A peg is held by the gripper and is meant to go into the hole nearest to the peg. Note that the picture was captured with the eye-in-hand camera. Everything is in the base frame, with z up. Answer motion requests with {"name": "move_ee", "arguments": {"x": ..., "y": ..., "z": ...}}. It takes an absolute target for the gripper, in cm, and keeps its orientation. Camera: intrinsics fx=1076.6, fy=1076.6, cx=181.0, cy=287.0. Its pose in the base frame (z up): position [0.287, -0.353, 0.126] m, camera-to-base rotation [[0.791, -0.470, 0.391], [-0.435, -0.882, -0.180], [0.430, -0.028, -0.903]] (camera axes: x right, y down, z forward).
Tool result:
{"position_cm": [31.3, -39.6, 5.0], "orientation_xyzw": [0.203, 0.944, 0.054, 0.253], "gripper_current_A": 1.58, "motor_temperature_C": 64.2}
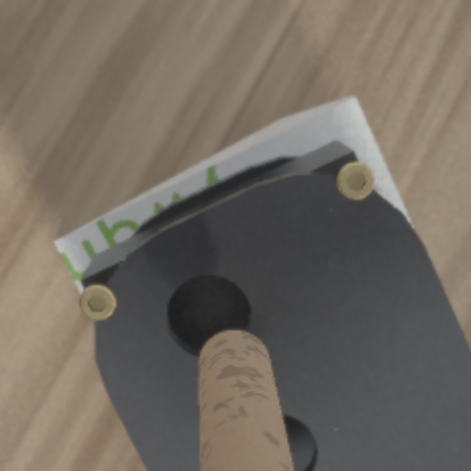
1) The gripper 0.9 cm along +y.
{"name": "move_ee", "arguments": {"x": 31.3, "y": -38.7, "z": 5.0}}
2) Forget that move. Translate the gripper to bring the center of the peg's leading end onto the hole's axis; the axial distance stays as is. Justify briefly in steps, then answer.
Now at [31.3, -39.6, 5.0]
Move by [-0.1, 0.6, -0.1]
x: 31.3 - 0.1 = 31.2
y: -39.6 + 0.6 = -39.0
z: 5.0 - 0.1 = 4.9
Answer: {"name": "move_ee", "arguments": {"x": 31.2, "y": -39.0, "z": 4.9}}
